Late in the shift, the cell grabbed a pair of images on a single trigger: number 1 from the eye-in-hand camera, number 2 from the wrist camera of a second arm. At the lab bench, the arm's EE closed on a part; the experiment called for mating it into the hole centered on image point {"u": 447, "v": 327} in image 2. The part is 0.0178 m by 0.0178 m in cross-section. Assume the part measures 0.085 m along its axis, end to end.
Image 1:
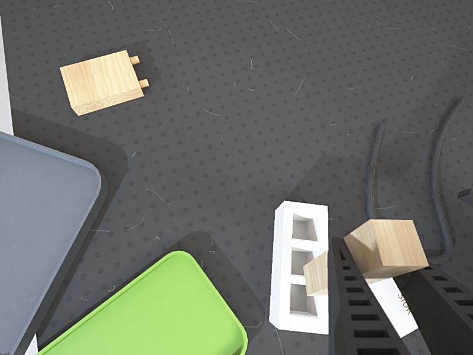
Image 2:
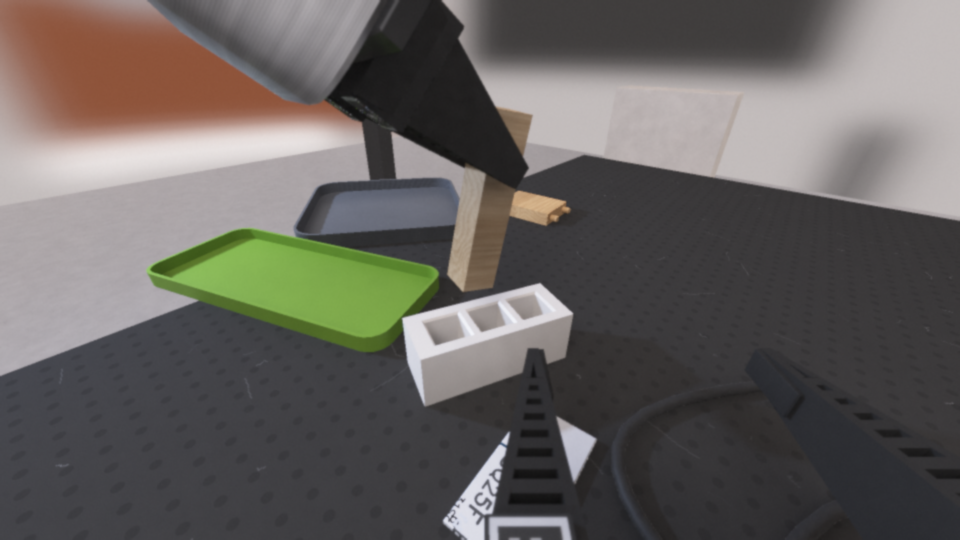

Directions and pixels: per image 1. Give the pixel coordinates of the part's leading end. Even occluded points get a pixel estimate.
(318, 280)
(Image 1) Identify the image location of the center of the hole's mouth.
(304, 299)
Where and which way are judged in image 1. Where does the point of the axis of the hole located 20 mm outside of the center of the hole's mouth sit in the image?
(313, 302)
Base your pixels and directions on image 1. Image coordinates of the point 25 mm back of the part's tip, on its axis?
(334, 273)
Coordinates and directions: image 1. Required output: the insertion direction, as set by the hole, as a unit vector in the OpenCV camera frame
[-0.07, 0.33, 0.94]
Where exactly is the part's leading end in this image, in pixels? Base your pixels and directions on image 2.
(469, 281)
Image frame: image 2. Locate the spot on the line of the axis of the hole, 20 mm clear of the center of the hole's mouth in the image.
(446, 297)
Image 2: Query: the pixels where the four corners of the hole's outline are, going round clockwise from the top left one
(424, 321), (457, 312), (471, 333), (435, 344)
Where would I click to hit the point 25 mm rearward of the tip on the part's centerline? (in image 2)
(478, 237)
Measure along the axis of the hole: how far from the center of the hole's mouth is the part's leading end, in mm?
27.3 mm
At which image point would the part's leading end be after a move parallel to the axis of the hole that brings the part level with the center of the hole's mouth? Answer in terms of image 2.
(469, 321)
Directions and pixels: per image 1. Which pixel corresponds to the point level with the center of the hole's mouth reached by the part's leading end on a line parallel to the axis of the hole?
(305, 280)
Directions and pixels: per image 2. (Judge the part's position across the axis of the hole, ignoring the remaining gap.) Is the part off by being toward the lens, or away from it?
Away from the lens, 4.4 mm.
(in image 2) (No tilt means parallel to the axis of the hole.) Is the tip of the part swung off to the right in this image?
No.
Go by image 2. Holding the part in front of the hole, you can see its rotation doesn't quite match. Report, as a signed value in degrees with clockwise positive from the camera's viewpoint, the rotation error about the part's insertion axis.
-6 degrees
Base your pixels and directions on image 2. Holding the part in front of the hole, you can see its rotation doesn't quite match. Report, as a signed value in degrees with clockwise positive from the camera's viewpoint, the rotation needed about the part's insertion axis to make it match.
+6 degrees
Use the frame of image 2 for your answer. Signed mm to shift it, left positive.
12.7 mm
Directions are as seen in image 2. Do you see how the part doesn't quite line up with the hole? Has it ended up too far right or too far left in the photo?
It's ended up too far right.
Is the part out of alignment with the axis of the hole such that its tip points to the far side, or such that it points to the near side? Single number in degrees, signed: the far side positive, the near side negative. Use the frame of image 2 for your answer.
-3
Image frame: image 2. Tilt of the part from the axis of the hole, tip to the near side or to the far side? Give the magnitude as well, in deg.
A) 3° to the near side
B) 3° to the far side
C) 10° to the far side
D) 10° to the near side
A
